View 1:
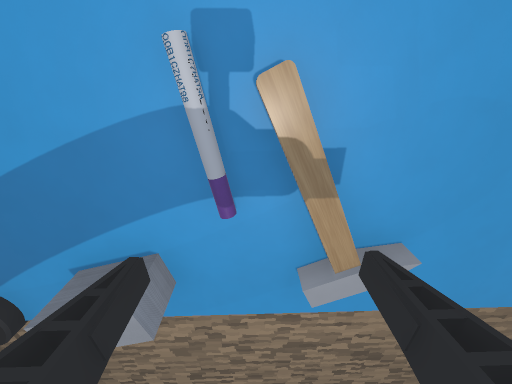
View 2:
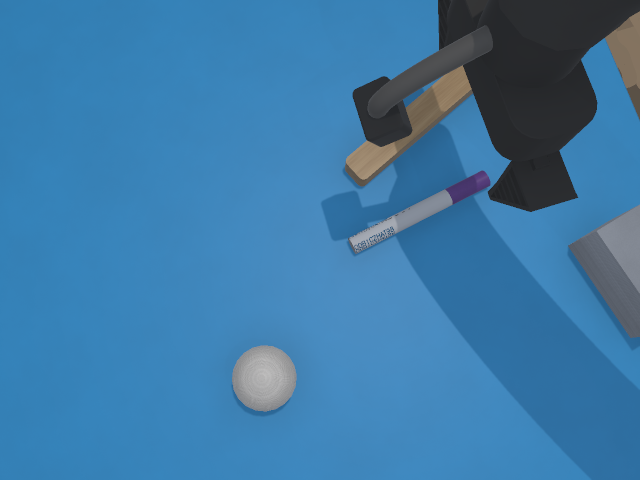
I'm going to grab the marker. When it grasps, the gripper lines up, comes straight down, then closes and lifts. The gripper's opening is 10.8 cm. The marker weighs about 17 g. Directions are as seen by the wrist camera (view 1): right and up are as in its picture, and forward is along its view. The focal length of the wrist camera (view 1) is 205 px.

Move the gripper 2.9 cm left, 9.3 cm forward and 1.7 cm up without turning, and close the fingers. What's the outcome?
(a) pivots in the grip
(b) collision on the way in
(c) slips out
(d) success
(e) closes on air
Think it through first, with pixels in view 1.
Open fingertips: (169, 214) and (281, 212)
Their height above the table: 0.5 cm
Way in: clear.
The fingers overlap it by 1.1 cm from their tips.
Width at the pads: 1.6 cm
Once gripped, the pads press on it about 5° from head-on.
Weight: about 17 g
Center of mass: (206, 141), 6.7 cm horizontally from the middle of where it's gripped
The pads can hold that.
Answer: d

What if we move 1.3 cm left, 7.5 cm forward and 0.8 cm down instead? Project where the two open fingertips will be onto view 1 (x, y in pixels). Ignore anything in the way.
(178, 245) and (302, 242)

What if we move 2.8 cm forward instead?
(170, 251) and (338, 247)

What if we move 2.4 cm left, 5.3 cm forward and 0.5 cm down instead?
(151, 249) and (294, 246)

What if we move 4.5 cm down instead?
(147, 358) and (361, 351)
